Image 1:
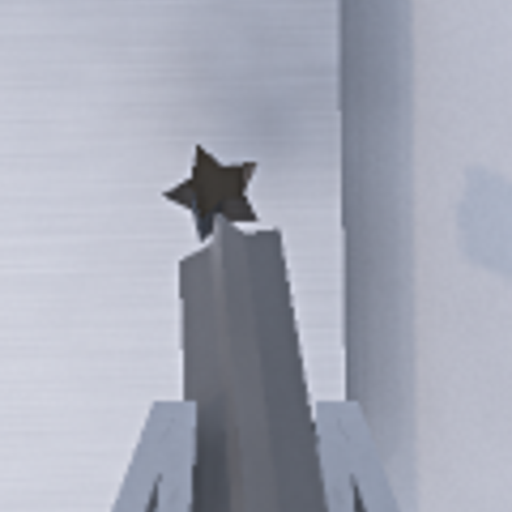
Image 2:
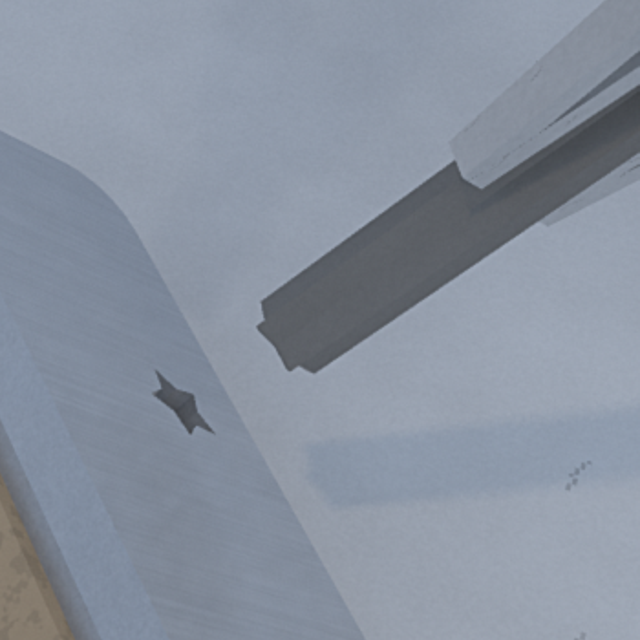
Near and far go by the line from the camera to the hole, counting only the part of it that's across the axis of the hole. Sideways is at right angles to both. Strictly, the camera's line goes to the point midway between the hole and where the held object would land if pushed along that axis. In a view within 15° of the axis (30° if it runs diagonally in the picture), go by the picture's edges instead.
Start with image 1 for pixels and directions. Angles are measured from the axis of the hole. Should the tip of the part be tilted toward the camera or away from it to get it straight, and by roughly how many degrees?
Away from the camera, 7°
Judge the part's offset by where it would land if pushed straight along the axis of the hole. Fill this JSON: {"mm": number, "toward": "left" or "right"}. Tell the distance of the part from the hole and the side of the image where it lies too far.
{"mm": 1.9, "toward": "right"}
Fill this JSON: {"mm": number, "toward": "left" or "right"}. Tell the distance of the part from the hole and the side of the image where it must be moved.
{"mm": 1.9, "toward": "left"}
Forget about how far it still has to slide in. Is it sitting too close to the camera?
No
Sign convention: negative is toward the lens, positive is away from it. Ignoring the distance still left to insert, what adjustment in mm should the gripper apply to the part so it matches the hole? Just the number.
-1.8
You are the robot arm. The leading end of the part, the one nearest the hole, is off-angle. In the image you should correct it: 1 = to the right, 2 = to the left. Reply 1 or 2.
1
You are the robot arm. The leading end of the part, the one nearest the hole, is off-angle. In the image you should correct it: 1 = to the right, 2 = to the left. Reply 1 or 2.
1
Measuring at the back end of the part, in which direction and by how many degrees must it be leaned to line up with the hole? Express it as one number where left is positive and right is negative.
+2°
